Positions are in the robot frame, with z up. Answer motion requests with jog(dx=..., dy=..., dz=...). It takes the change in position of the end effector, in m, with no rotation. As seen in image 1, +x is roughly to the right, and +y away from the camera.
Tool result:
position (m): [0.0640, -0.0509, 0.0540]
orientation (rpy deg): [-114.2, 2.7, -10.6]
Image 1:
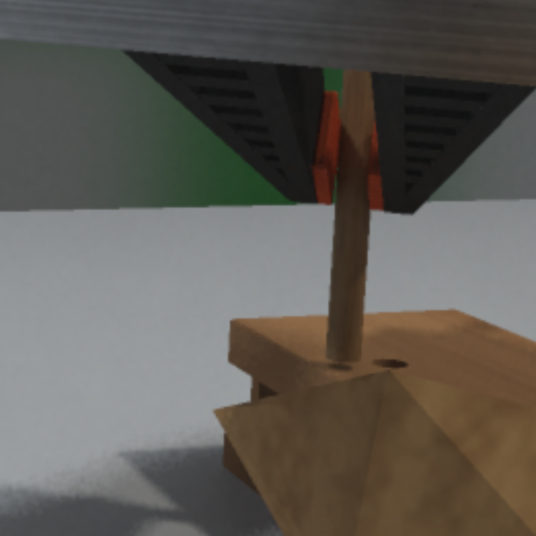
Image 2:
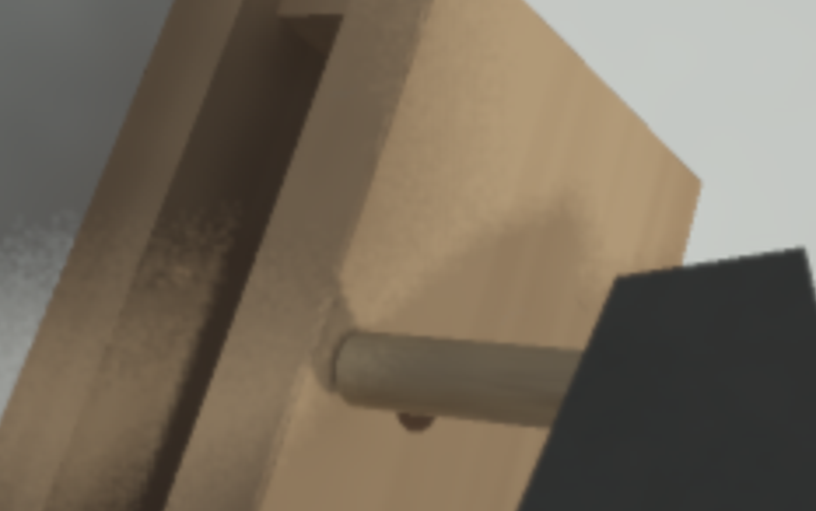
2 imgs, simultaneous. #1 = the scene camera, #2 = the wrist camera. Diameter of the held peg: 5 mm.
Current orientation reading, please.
[-114.2, 2.7, -10.6]
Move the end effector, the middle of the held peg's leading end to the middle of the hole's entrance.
jog(dx=0.0073, dy=0.0040, dz=-0.0015)
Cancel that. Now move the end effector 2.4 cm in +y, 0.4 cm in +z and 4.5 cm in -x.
jog(dx=-0.0450, dy=0.0240, dz=0.0040)
